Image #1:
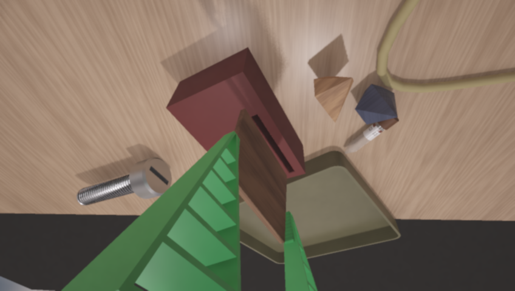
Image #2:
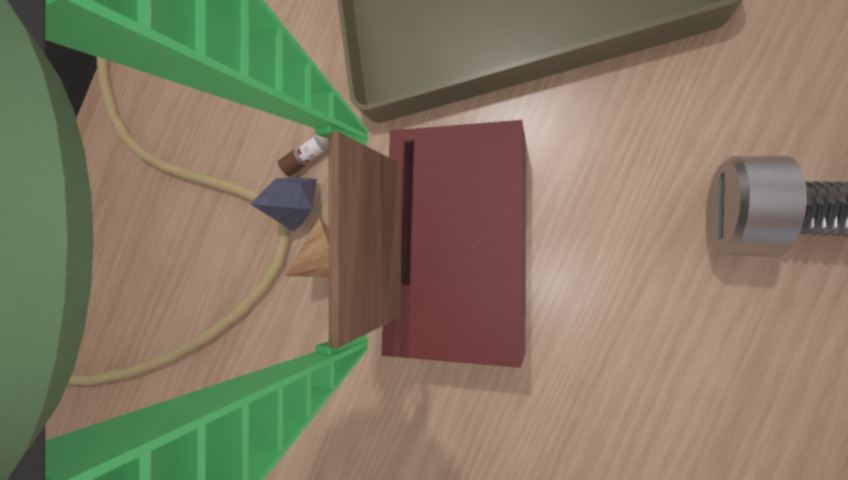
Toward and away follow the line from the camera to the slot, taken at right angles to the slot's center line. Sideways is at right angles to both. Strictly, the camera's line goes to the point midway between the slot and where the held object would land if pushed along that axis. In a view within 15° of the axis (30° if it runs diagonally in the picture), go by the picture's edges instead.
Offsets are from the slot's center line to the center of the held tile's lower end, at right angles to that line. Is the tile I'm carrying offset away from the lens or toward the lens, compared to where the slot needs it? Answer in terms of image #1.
It's offset toward the lens.

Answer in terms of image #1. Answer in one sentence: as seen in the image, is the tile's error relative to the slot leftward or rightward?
Its error is leftward.

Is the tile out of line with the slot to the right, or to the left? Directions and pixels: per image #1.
left

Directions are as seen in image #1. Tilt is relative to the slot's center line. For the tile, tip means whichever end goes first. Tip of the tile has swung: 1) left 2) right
2

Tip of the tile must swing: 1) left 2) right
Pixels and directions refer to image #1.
1

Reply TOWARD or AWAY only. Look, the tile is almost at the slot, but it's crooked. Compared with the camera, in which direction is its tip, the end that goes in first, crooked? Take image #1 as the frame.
AWAY

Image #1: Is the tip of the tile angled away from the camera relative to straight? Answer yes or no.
yes

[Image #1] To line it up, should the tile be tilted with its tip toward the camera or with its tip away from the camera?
Tilt it 5° with its tip toward the camera.
